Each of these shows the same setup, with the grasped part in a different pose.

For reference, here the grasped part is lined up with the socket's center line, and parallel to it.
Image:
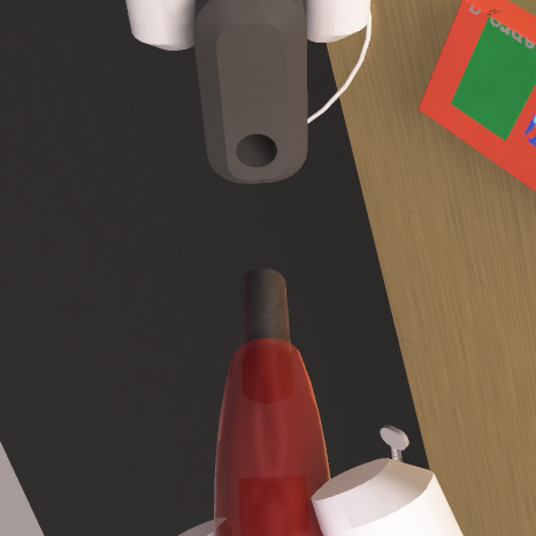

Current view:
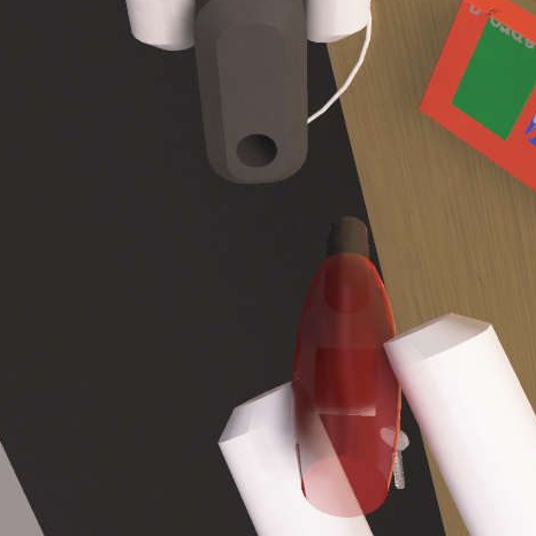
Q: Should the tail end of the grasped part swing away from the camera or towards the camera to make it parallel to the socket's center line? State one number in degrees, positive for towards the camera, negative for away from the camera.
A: -14

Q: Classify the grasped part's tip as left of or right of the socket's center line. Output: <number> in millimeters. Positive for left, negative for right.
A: -9.2
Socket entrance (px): [256, 151]
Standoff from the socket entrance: 10.8 mm

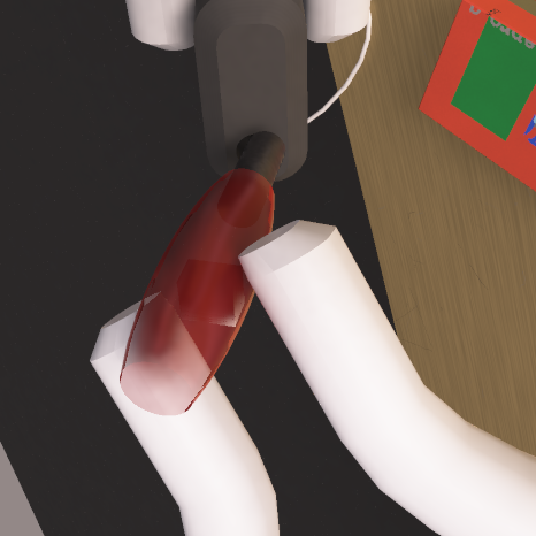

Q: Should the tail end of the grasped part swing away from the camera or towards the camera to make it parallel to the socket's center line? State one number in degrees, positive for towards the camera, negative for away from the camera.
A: -6

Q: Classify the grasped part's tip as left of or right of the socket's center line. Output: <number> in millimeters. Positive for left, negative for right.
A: -1.2
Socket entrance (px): [256, 151]
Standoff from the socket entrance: 2.4 mm

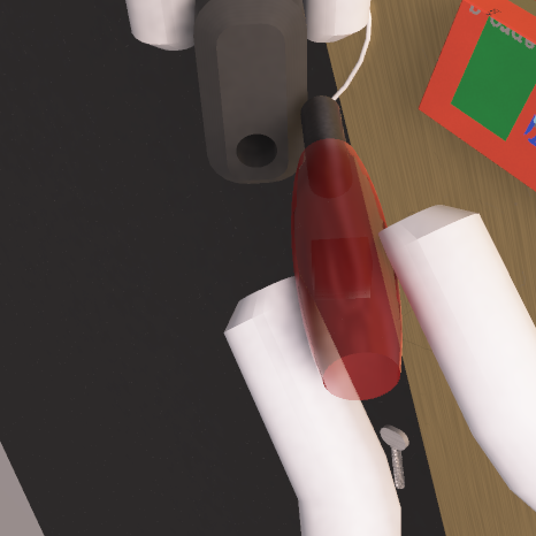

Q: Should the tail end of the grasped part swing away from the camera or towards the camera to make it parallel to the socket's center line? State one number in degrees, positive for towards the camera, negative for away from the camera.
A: 0

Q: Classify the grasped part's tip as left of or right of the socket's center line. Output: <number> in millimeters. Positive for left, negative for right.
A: -7.6
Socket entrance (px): [256, 151]
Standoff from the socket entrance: 0.6 mm

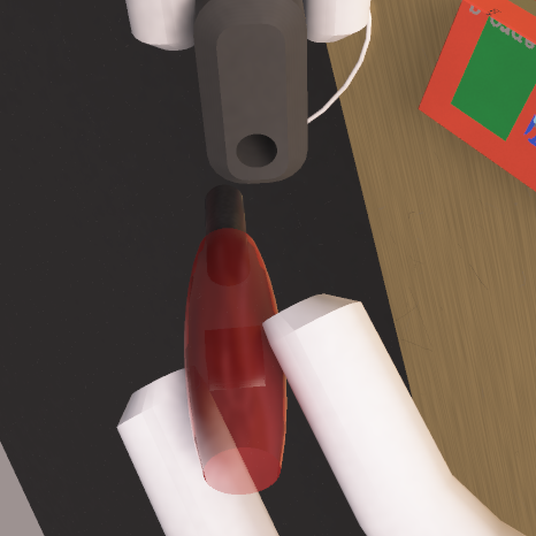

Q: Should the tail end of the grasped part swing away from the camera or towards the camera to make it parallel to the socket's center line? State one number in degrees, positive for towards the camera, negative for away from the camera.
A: -5

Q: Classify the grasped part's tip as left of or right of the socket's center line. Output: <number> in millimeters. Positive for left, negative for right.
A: +3.9
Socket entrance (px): [256, 151]
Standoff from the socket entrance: 5.5 mm

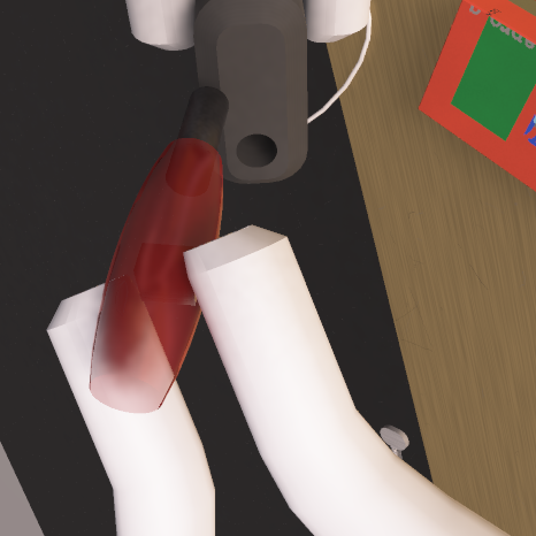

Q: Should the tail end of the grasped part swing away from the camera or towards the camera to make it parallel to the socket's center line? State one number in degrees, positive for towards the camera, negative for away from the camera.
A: +6

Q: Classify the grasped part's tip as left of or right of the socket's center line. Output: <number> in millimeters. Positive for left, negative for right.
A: +5.2
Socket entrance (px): [256, 151]
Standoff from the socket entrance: 0.6 mm

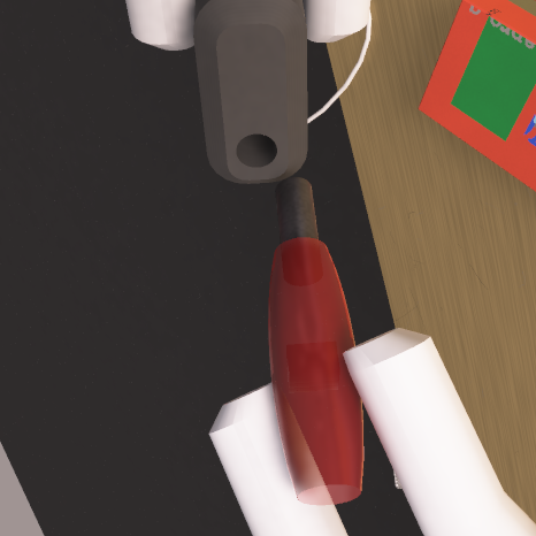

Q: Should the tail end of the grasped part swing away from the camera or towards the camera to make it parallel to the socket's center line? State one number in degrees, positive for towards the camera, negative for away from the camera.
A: +12

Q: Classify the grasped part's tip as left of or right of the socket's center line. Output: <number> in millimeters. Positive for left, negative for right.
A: -3.9
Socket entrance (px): [256, 151]
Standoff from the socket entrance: 1.4 mm

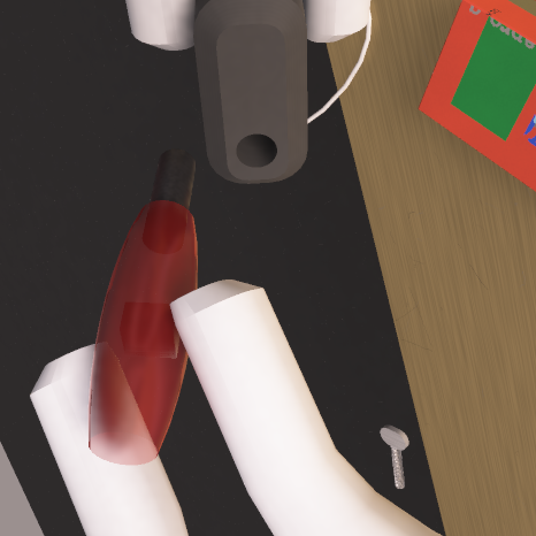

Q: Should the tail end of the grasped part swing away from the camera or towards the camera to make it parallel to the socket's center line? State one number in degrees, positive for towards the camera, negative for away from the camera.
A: +5

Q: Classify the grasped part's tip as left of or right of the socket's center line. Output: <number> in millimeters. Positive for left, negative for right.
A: +9.2
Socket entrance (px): [256, 151]
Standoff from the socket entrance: 0.4 mm
